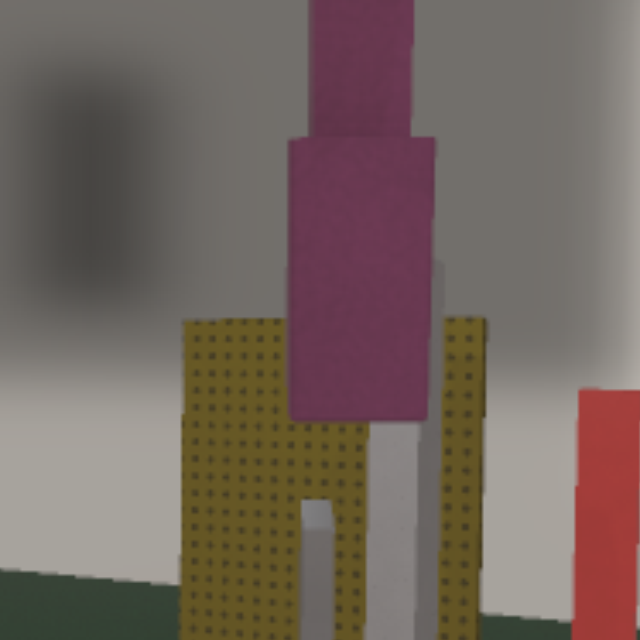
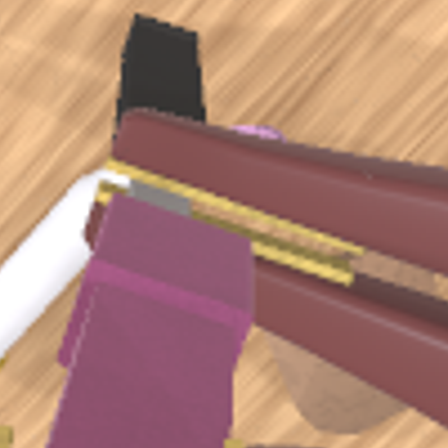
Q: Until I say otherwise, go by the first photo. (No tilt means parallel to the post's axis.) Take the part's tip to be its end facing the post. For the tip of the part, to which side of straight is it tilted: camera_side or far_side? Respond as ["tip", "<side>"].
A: ["tip", "camera_side"]

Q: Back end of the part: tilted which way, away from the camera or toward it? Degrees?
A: Away from the camera, 3.5°

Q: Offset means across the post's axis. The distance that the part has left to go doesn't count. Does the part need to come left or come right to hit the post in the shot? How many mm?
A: Left, 3.0 mm

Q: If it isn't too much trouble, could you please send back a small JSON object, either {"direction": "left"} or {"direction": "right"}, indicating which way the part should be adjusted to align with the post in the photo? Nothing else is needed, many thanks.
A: {"direction": "left"}

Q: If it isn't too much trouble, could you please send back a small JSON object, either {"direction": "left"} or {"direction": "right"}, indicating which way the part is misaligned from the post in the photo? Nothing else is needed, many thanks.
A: {"direction": "right"}
